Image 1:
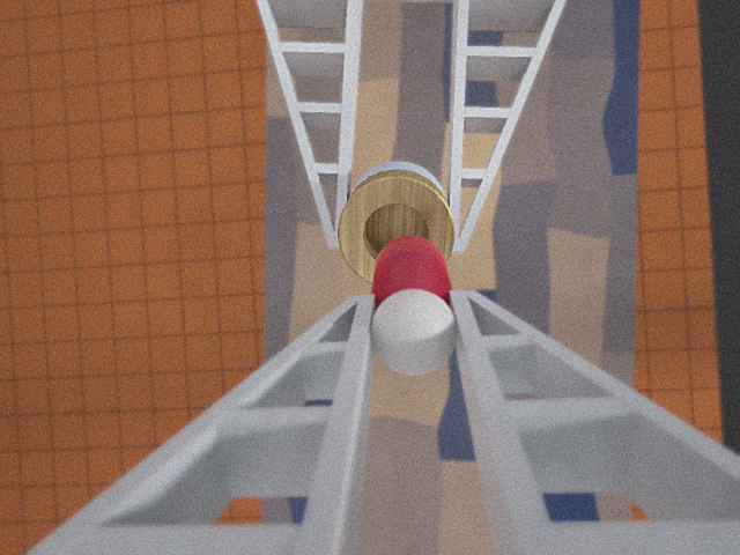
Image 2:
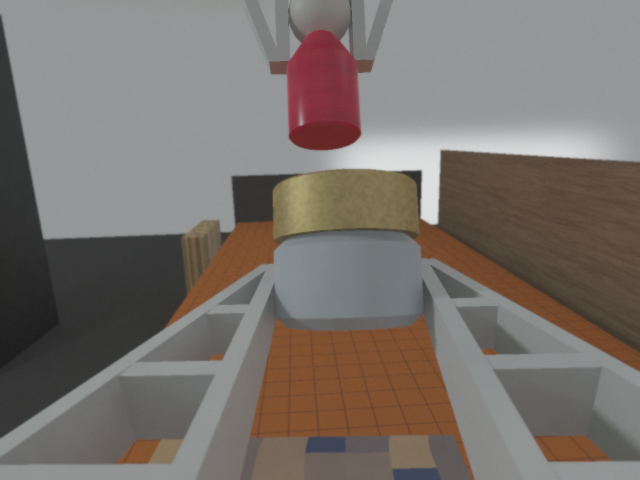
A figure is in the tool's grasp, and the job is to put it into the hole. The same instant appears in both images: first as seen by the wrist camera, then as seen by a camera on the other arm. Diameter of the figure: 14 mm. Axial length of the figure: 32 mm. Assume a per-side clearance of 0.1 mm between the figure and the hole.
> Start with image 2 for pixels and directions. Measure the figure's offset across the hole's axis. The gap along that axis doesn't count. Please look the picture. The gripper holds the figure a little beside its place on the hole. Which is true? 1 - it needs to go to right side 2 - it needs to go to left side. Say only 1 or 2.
1
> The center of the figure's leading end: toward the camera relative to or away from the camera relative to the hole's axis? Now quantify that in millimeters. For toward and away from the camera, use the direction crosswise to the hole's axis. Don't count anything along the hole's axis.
3.4 mm away
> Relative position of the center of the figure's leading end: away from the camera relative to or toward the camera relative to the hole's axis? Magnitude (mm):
3.4 mm away
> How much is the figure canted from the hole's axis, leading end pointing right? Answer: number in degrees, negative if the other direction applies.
1
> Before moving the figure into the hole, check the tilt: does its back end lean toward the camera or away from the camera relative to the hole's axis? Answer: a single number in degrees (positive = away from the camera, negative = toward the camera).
0
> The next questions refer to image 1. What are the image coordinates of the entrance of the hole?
[395, 235]
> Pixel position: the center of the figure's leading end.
[410, 268]
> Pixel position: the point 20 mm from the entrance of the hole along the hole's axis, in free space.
[393, 268]
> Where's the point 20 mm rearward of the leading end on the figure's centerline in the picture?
[412, 314]
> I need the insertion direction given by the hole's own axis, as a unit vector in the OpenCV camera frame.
[0.07, -0.37, 0.93]
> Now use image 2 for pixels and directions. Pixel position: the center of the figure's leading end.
[325, 138]
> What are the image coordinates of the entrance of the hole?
[344, 188]
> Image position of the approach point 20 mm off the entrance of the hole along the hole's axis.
[339, 84]
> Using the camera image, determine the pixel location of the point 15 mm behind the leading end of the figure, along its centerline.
[321, 65]
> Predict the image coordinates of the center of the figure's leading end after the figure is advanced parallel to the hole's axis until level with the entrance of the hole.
[326, 194]
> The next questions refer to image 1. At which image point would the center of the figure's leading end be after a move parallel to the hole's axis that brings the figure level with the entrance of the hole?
[410, 251]
